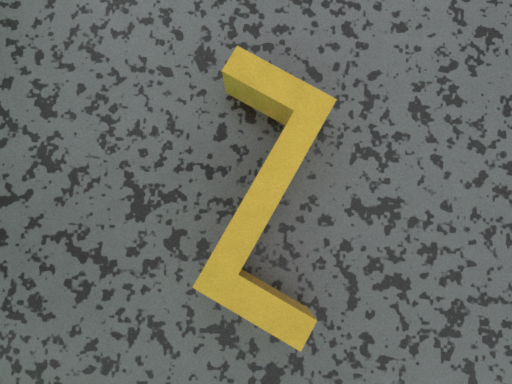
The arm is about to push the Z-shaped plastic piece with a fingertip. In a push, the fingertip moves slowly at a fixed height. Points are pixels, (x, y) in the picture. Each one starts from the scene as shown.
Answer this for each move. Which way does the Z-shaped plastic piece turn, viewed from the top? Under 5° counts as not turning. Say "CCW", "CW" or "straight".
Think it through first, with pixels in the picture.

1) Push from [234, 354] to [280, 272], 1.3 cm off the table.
Center of mass: [266, 193]
Looking along the push, its line passes 3.0 cm right of the center of mass.
Pushing on the right turns it counterclockwise.
Answer: CCW

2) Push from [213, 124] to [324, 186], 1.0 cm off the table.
Center of mass: [266, 193]
Looking along the push, its line passes 2.2 cm left of the center of mass.
Pushing on the left turns it clockwise.
Answer: CW

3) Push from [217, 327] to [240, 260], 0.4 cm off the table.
Center of mass: [266, 193]
Looking along the push, its line passes 0.1 cm left of the center of mass.
That leaves almost no lever to turn it.
Answer: straight
